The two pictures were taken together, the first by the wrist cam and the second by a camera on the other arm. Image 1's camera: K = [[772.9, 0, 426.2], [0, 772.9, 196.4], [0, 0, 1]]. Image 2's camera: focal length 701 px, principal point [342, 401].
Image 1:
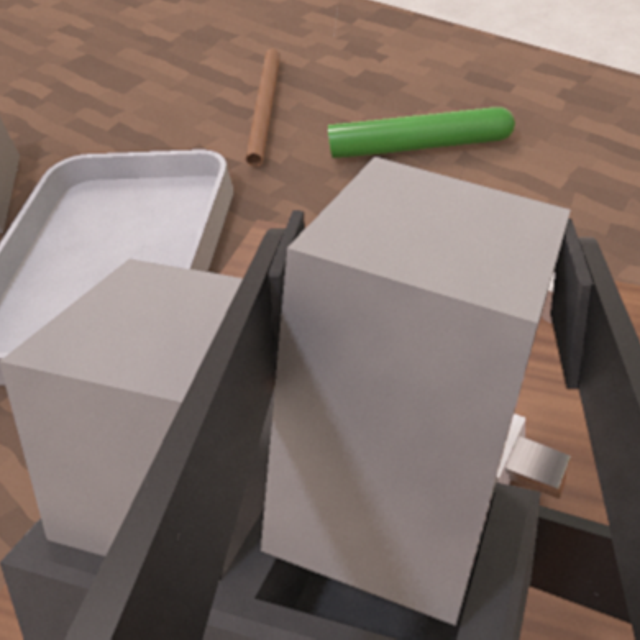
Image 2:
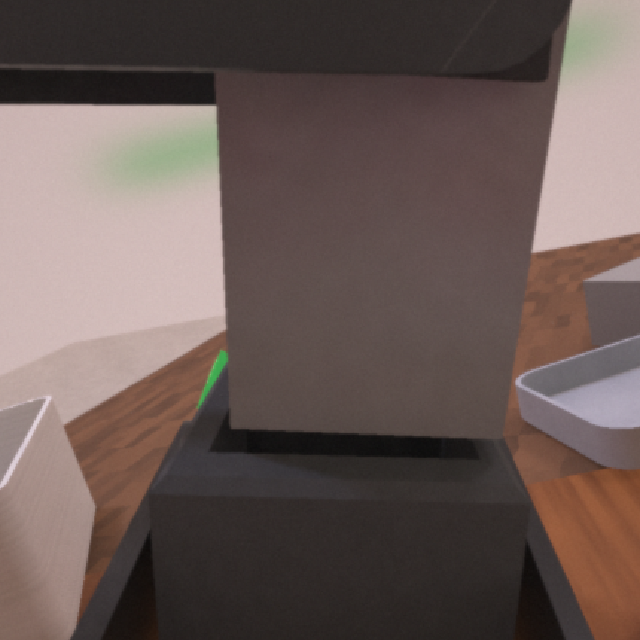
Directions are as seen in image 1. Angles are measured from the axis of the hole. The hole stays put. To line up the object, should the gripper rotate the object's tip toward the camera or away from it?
Rotate the tip 1.9° toward the camera.
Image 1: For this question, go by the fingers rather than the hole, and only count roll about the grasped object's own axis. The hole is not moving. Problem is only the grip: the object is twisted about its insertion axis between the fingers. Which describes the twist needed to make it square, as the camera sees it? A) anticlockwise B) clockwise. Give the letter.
A
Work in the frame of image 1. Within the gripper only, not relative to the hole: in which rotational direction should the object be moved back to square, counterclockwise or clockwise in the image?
Counterclockwise
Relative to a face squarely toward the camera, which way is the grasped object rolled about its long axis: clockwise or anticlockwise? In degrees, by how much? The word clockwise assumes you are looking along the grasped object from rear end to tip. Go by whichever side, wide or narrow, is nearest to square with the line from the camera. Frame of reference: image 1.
Clockwise, 10.1°
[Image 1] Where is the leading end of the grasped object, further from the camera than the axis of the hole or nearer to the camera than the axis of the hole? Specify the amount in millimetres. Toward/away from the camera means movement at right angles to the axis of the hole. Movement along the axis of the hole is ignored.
Further, 3 mm
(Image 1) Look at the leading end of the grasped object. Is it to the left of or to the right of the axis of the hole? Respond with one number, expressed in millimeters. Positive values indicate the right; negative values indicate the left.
1
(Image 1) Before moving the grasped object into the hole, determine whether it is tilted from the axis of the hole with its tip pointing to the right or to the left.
Left
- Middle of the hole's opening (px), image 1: [383, 541]
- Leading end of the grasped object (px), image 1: [389, 508]
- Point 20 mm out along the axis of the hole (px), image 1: [383, 474]
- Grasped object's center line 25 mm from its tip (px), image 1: [405, 424]
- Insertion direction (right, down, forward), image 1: [-0.02, 0.90, 0.43]
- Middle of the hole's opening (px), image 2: [344, 409]
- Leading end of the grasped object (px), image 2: [365, 376]
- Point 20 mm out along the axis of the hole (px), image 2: [348, 300]
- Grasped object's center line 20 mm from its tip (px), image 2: [371, 266]
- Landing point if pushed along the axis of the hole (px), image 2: [364, 410]
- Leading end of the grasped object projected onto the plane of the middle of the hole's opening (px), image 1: [389, 529]
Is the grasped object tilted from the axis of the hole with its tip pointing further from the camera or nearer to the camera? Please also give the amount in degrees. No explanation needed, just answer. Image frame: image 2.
Further, 7.8°
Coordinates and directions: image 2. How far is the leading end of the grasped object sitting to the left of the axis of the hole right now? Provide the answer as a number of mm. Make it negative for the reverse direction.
-3
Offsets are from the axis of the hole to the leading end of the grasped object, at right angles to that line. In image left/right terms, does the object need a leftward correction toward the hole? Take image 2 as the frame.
Yes
